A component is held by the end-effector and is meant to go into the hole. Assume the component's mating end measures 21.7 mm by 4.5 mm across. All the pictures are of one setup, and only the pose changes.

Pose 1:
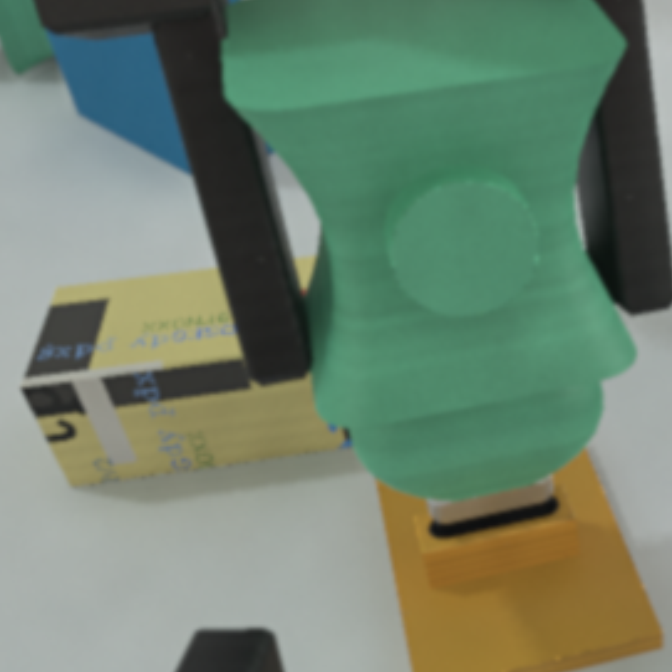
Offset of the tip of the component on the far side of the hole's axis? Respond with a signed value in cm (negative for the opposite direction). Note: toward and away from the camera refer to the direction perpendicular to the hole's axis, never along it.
0.0

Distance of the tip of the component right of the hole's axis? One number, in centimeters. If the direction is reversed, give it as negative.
0.0

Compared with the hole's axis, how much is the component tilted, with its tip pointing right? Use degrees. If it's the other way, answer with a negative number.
0

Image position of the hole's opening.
(494, 516)

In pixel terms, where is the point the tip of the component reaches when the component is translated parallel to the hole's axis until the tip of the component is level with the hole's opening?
(494, 516)

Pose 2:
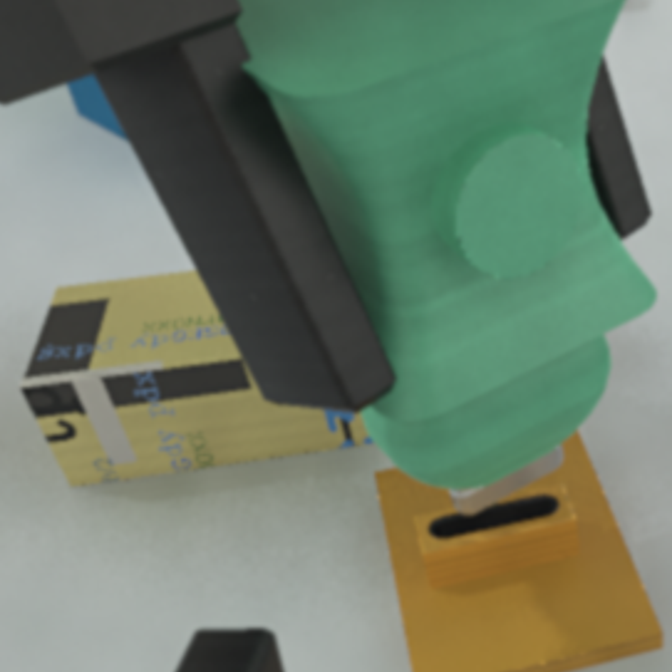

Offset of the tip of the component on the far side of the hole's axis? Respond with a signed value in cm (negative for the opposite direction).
0.1

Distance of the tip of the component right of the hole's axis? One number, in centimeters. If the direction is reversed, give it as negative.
0.4

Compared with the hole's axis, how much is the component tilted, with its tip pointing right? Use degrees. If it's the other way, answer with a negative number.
3

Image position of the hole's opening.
(494, 516)

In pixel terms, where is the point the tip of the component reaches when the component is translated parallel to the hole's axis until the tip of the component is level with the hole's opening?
(514, 508)

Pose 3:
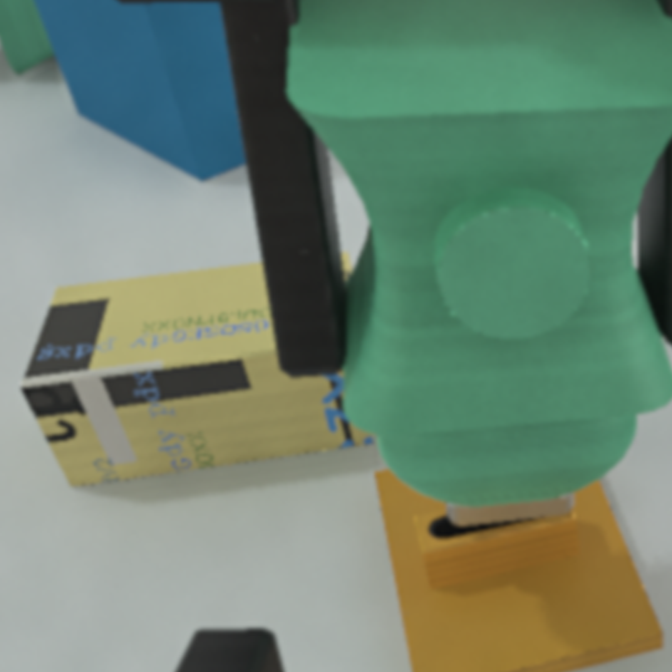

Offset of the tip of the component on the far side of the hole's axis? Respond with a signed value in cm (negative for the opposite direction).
-0.4

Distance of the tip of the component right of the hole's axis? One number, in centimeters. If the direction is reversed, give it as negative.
0.3

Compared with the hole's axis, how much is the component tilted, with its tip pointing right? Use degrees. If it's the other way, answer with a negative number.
-4

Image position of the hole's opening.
(494, 516)

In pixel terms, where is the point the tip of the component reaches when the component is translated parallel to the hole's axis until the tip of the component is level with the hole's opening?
(513, 527)

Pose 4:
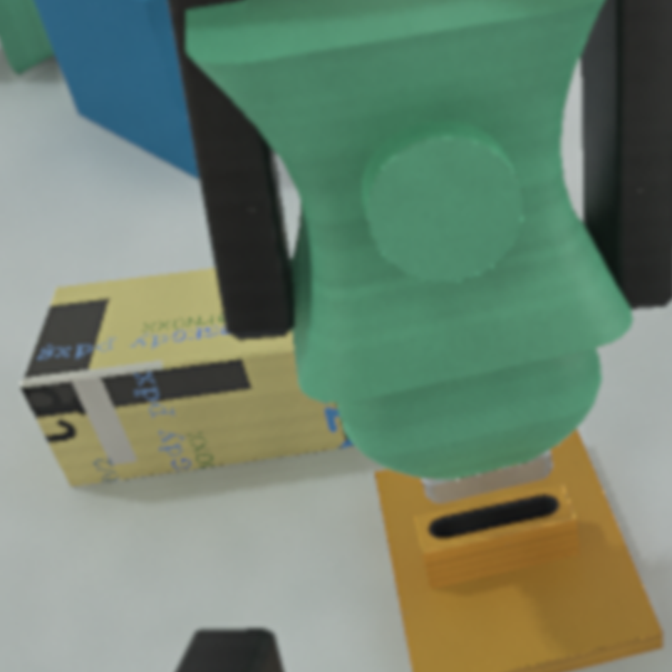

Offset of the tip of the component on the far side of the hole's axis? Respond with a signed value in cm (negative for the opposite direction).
-0.2

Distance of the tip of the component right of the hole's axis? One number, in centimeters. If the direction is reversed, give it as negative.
0.0

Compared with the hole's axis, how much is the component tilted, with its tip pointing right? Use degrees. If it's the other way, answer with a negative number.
2

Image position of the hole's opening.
(494, 516)

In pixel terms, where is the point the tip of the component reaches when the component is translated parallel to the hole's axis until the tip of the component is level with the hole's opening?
(497, 524)

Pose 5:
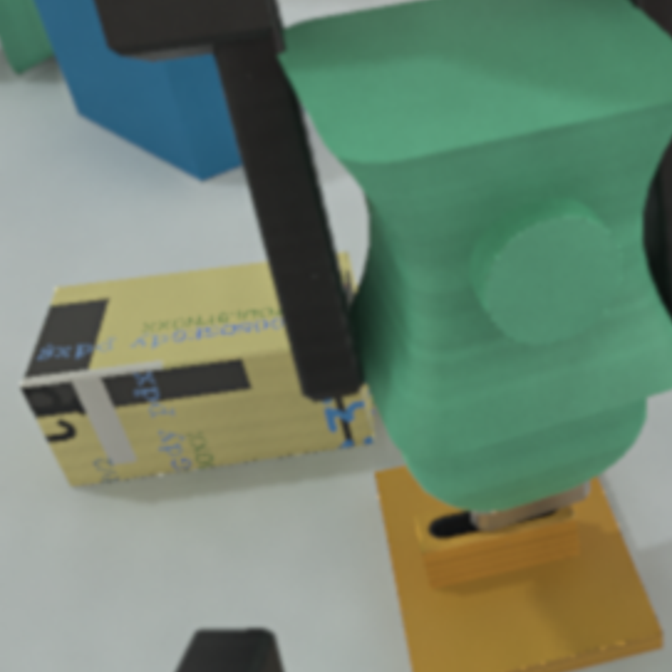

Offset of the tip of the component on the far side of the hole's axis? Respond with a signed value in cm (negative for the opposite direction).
0.0

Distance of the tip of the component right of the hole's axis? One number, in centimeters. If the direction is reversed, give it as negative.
0.7

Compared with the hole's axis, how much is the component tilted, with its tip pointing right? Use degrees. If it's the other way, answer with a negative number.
-1

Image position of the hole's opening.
(494, 516)

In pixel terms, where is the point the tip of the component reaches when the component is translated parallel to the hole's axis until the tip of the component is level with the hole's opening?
(532, 509)

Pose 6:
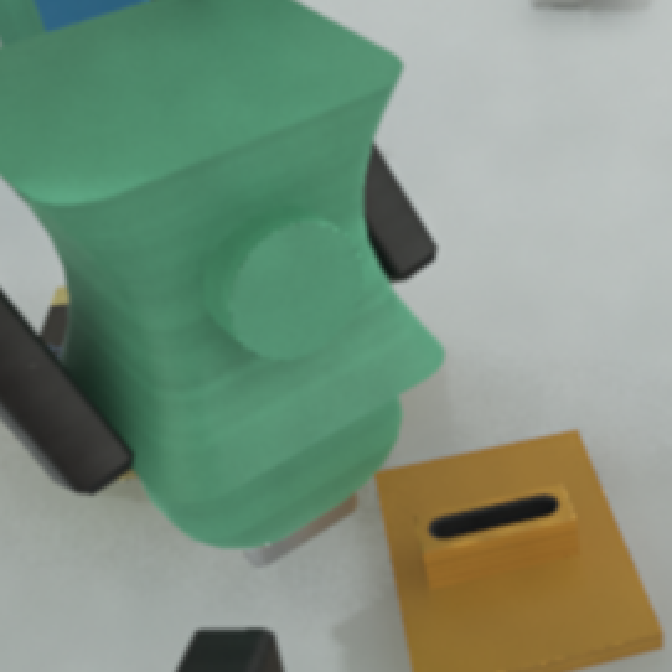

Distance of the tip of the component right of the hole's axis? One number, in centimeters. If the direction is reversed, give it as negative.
-3.2

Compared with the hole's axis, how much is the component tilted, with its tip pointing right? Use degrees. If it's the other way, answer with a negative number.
-1

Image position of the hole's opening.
(494, 516)

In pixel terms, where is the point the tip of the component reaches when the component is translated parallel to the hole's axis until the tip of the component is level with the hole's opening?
(307, 540)

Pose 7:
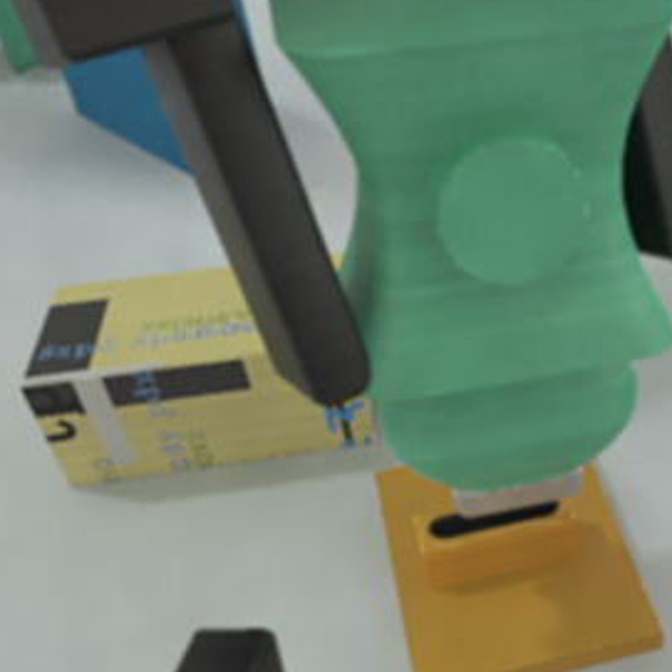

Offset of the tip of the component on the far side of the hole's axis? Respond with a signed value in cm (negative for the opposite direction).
-0.4

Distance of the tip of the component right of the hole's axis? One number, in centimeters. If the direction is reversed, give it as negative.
0.5

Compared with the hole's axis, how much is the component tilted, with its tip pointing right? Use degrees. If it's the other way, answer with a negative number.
-1

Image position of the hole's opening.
(494, 516)

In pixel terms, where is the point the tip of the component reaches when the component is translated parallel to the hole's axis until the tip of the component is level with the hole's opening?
(523, 527)

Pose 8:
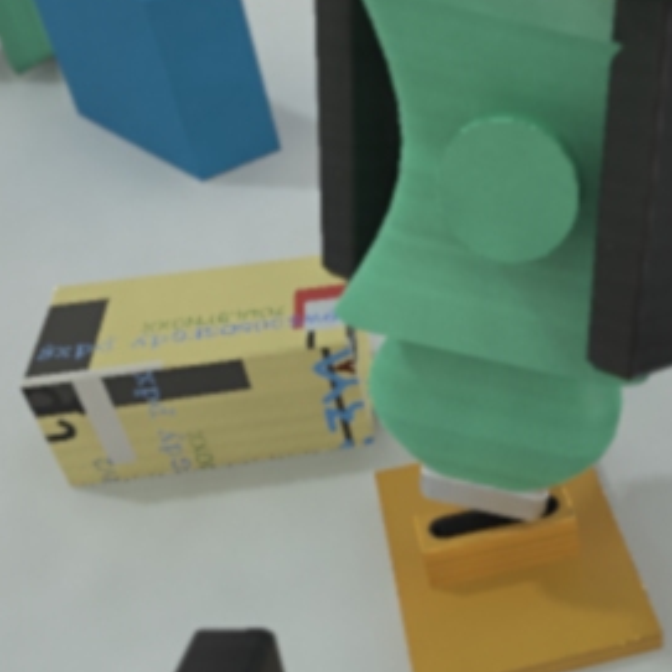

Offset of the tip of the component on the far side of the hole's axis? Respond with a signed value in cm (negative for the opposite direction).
-0.1

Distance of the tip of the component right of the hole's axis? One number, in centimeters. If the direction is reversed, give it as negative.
-0.2

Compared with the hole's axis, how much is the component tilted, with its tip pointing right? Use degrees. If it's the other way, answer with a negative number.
-15

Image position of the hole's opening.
(494, 516)

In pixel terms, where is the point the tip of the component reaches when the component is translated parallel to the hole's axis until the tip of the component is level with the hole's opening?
(484, 521)
